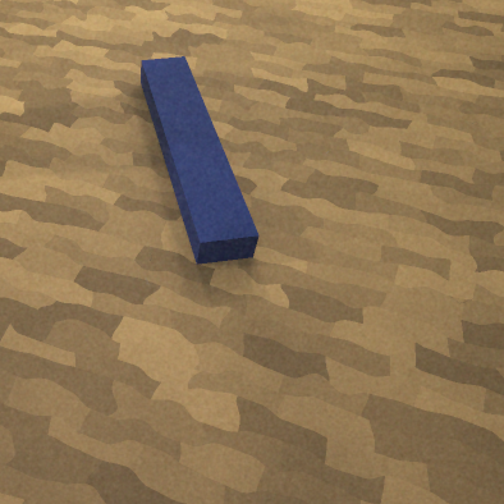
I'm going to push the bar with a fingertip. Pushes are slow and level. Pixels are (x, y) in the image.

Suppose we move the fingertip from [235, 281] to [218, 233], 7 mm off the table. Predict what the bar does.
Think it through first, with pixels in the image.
In the image, it goes mostly up.
The center of mass is at [190, 146]. Projected to the push's height, it's at [189, 150].
The push's line passes through the center of mass.
Pushing up, through the center of mass, slides it with almost no turn.
Answer: It slides along with almost no turn.
